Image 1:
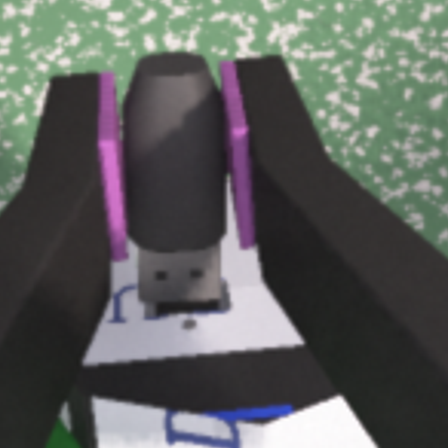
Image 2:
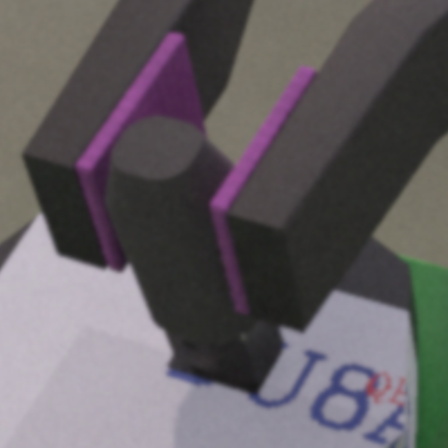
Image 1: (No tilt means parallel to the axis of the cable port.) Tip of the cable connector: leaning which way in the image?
Left
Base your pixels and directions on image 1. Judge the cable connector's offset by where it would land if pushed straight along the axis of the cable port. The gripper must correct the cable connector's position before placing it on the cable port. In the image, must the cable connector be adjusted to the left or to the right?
To the right
